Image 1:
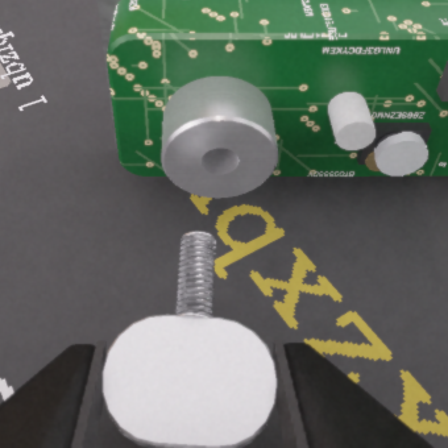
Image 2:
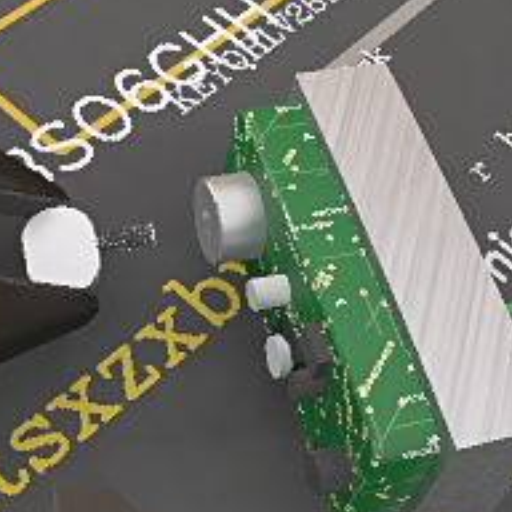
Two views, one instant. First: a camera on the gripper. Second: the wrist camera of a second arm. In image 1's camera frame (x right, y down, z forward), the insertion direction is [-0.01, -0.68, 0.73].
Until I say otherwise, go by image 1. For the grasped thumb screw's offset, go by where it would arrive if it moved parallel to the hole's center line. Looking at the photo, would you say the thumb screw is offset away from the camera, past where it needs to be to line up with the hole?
Yes
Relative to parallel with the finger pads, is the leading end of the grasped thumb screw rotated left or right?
right
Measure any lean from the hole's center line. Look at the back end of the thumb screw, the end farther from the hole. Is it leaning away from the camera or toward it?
Away
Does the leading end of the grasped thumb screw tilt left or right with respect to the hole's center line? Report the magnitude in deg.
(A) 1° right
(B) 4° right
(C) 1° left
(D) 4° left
B
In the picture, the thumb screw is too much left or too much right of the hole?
Too much left
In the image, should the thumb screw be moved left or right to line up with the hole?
Right
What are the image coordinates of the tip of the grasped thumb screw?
(198, 239)
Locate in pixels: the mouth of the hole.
(219, 161)
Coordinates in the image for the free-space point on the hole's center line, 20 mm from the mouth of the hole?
(226, 283)
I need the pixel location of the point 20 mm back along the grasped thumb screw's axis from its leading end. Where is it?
(188, 393)
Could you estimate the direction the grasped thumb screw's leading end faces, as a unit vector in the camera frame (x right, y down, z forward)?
[0.06, -0.80, 0.60]
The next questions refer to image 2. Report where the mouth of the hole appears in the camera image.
(206, 221)
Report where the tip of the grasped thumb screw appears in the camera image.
(153, 234)
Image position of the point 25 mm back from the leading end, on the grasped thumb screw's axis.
(29, 259)
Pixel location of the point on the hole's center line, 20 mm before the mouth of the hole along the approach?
(107, 237)
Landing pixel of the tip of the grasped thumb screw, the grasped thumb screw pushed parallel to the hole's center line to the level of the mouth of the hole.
(197, 227)
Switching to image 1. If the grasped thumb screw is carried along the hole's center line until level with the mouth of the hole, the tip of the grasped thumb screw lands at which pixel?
(197, 188)
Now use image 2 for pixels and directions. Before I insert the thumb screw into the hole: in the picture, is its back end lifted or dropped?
Dropped
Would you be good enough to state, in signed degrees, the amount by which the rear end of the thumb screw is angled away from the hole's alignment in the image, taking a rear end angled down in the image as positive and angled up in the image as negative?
+2°
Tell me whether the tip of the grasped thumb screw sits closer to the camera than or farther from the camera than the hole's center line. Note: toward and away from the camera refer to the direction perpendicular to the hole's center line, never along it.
farther
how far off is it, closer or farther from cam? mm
farther, 6.6 mm
